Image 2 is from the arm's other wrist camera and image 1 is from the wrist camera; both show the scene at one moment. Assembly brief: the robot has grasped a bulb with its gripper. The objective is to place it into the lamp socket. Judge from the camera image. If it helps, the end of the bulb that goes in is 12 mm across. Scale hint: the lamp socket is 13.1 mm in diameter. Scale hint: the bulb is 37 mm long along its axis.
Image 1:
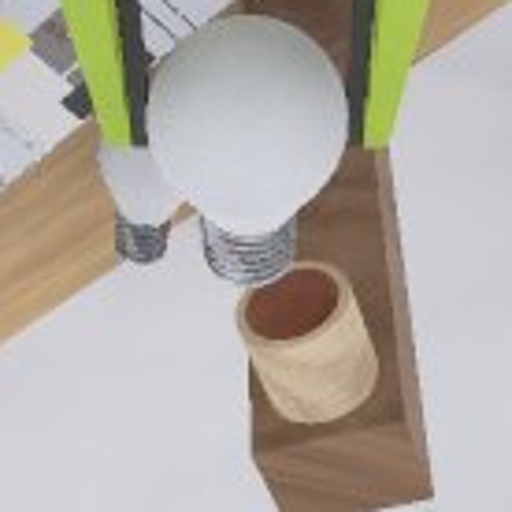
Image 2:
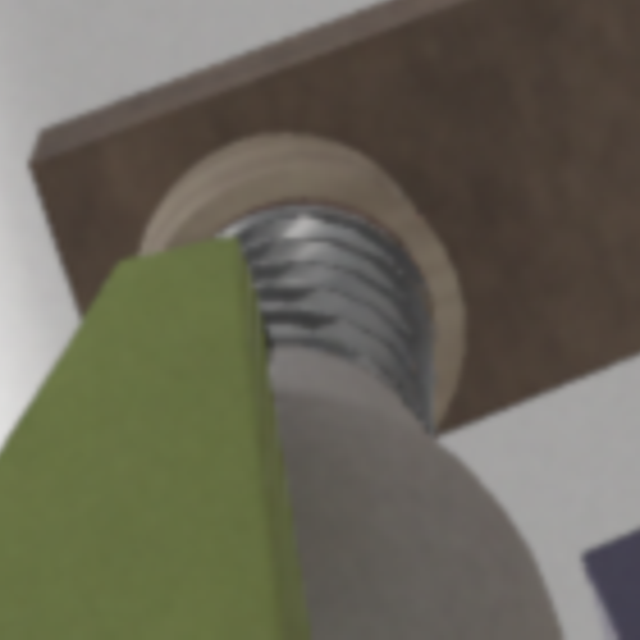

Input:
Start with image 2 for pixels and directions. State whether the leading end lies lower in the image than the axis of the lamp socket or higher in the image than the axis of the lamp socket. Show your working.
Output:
Leading end at (306, 318), lamp socket at (301, 336)
Gap along the axis ≈ 10.0 mm
Pushed straight in, it lands at (292, 280)
Its miss has a component of 55.7 px up in the image
Scale that way ≈ 21.26 px/mm
Offset = 55.7 / 21.26 = 2.6 mm
Answer: higher
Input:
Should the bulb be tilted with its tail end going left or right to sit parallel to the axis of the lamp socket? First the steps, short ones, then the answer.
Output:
Leading end at (306, 318)
10 mm back along its center line: (287, 452)
If it were straight, that would be at (323, 364)
The difference has a component of 33.5 px left
At about 24.64 px/mm, that's 33.5 / 24.64 = 1.4 mm
Its tail end leans asin(1.4 / 10) = 8° that way, so its leading end points right
Answer: right
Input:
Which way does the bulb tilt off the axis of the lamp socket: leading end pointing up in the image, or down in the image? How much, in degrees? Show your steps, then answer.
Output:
Leading end at (306, 318)
10 mm back along its center line: (287, 452)
If it were straight, that would be at (323, 364)
The difference has a component of 91.2 px down in the image
At about 25.47 px/mm, that's 91.2 / 25.47 = 3.6 mm
Its tail end leans asin(3.6 / 10) = 21° that way, so its leading end points up in the image
Answer: 21° up
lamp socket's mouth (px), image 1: (291, 303)
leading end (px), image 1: (249, 251)
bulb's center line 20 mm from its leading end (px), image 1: (247, 152)
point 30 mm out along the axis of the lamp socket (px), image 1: (217, 125)
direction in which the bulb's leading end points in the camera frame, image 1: [0.00, 0.50, 0.87]
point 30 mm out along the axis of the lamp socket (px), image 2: (356, 493)
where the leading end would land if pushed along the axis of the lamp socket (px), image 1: (272, 305)
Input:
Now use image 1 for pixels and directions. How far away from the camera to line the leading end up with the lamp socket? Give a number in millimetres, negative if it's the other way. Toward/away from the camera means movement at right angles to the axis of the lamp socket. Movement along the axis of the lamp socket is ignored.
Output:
-1.1
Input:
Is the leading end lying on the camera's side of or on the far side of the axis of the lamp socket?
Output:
far side
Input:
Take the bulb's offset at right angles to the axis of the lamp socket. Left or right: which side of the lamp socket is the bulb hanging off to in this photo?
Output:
left
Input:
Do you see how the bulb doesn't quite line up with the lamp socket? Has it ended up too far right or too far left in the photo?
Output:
It's ended up too far left.
